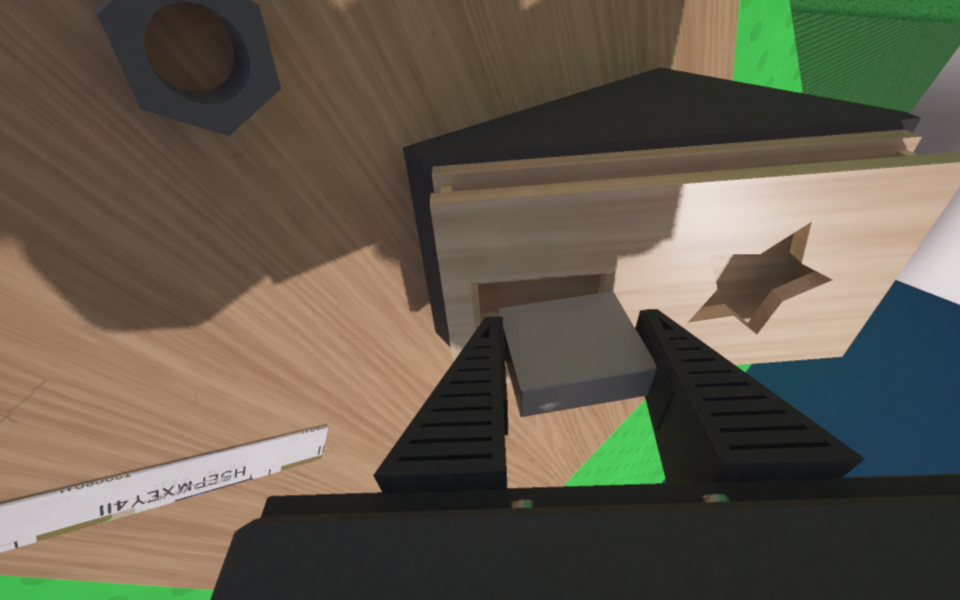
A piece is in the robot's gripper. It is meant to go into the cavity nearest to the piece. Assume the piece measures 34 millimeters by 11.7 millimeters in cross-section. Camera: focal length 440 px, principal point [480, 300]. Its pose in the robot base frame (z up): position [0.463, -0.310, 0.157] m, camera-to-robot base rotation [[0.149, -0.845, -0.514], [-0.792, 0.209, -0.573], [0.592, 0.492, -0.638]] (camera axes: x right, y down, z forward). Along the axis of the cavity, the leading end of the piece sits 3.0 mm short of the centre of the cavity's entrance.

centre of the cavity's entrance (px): [542, 302]
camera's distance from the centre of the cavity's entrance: 13.3 cm
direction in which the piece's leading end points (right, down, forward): [-0.16, -0.66, 0.73]
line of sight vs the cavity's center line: 41.7 degrees
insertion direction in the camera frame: [-0.05, -0.64, 0.76]
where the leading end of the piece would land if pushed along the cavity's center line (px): [553, 306]

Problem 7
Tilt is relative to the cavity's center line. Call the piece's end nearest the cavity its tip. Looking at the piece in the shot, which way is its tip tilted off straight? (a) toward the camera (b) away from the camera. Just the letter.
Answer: a

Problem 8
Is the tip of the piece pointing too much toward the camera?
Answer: Yes

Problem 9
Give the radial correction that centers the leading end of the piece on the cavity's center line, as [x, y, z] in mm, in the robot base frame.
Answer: [1.1, 3.2, -1.9]

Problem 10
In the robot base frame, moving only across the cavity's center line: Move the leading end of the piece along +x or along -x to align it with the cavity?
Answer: +x

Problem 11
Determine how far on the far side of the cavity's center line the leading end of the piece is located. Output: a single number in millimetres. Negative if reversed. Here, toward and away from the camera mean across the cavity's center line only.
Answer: 2.6

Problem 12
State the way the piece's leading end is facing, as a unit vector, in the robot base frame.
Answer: [0.16, -0.43, -0.89]

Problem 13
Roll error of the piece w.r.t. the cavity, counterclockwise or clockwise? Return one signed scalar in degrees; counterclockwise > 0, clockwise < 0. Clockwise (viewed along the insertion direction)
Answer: 0.0

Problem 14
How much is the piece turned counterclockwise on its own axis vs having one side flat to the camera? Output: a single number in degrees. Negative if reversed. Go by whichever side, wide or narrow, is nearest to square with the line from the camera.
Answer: -18.8

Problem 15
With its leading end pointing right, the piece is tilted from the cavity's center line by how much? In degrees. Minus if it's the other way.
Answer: -5.3

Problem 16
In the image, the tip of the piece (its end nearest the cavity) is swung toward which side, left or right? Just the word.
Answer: left
